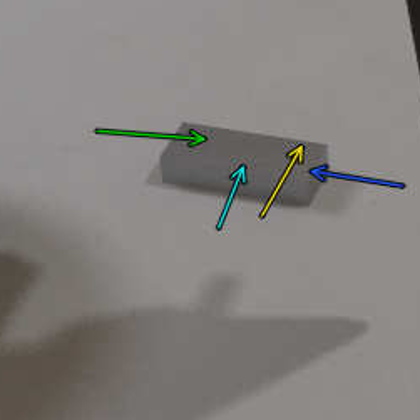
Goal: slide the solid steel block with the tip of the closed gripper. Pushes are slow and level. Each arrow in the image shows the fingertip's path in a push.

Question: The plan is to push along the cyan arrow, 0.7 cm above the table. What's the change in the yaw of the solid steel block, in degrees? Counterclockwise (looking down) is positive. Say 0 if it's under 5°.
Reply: 0
